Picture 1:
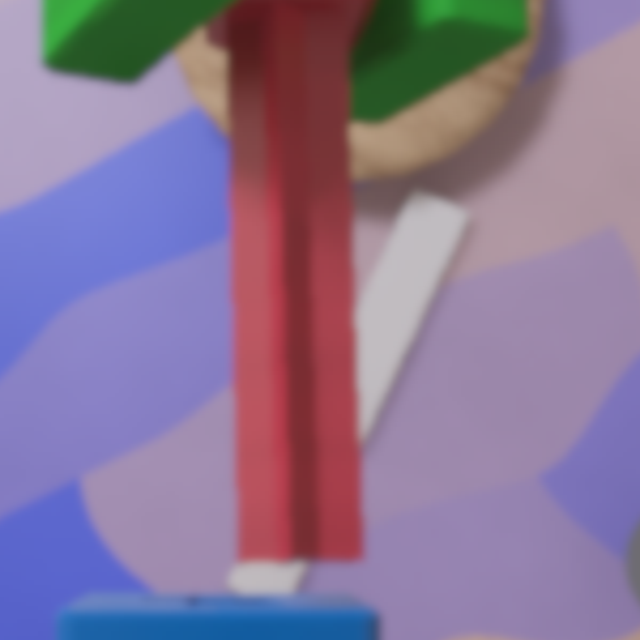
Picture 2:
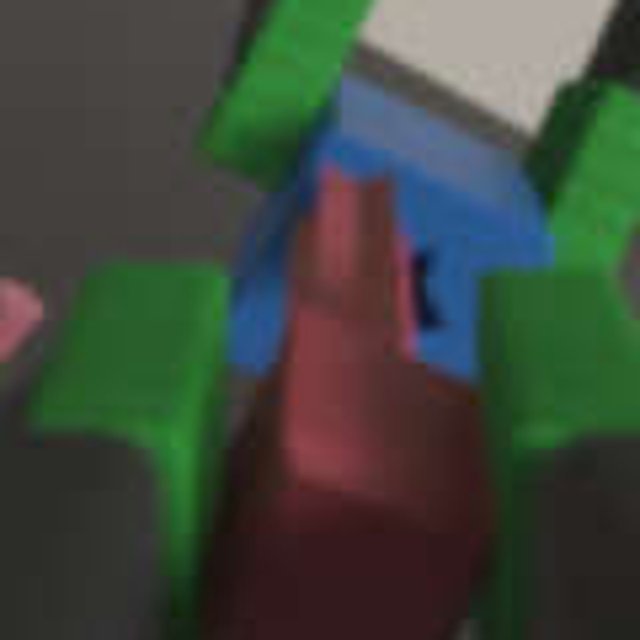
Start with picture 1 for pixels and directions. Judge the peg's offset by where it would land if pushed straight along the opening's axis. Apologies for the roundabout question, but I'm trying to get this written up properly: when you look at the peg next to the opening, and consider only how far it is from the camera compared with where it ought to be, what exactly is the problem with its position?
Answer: It's too close to the camera
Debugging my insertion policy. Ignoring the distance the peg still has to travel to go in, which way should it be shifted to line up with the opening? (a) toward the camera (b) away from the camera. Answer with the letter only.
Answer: b
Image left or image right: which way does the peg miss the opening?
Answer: Image right
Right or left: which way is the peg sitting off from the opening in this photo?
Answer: right
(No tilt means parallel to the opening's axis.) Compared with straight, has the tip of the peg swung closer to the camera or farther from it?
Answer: closer
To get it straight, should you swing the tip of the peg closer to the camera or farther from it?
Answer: farther
